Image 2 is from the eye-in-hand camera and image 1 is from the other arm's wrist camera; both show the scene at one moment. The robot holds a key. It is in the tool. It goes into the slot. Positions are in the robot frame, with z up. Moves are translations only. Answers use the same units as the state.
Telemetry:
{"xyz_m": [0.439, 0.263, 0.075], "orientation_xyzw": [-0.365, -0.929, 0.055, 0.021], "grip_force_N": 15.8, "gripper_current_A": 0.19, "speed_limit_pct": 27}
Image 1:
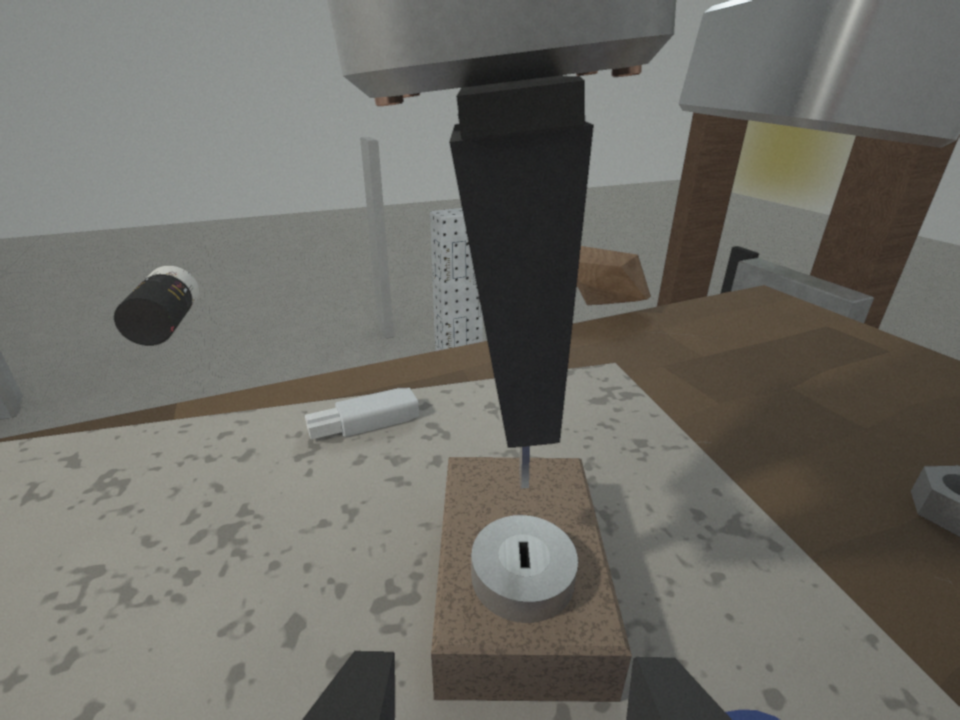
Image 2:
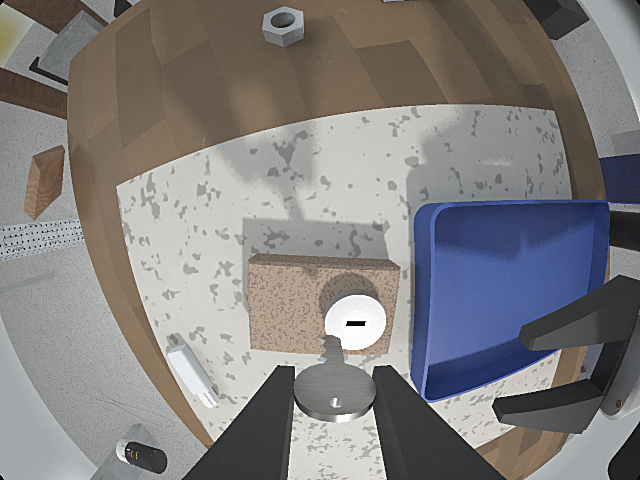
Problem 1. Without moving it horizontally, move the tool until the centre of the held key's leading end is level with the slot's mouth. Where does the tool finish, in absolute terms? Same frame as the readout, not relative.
[0.439, 0.263, 0.061]
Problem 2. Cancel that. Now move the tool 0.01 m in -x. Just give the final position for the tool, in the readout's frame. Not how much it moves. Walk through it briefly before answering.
Now at [0.439, 0.263, 0.075]
Move by [-0.010, 0.000, 0.000]
x: 0.439 - 0.010 = 0.429
y: 0.263 + 0.000 = 0.263
z: 0.075 + 0.000 = 0.075
=> [0.429, 0.263, 0.075]
